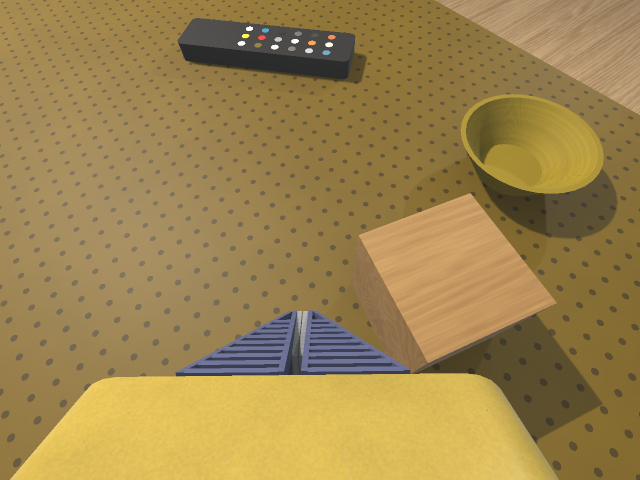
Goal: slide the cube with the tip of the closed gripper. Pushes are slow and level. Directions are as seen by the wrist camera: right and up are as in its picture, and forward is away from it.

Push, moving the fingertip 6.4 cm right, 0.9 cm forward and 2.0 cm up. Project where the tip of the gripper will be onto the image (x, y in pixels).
(443, 275)

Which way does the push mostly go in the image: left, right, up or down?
right

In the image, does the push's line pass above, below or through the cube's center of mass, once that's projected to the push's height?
Through it

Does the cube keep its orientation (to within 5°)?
Yes

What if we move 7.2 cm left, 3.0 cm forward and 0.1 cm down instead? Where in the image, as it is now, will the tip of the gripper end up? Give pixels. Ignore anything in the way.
(167, 312)

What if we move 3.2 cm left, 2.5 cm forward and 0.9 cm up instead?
(242, 295)
